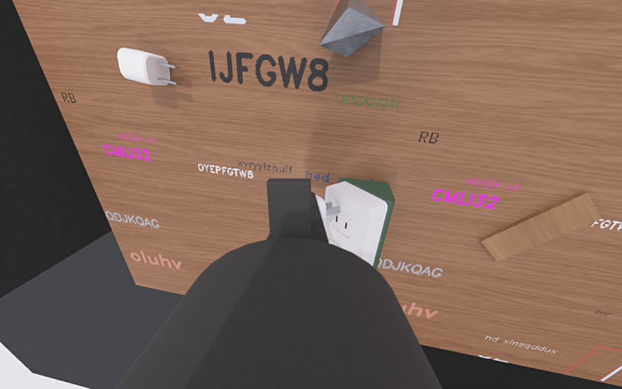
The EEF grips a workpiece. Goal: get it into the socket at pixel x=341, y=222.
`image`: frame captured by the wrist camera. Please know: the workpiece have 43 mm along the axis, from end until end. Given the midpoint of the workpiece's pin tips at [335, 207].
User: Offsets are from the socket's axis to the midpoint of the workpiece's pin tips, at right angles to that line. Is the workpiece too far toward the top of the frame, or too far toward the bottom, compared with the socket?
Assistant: Too far toward the top

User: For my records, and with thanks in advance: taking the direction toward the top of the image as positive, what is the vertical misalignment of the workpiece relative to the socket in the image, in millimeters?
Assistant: +15.2 mm

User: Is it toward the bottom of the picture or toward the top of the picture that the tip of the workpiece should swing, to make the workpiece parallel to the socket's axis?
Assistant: Up

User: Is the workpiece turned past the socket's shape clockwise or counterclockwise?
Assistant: counterclockwise
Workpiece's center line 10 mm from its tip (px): [326, 209]
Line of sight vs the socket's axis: 52 degrees
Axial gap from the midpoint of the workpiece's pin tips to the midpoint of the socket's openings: 0.0012 m
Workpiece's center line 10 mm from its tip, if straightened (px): [327, 209]
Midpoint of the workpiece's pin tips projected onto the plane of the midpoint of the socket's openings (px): [336, 206]
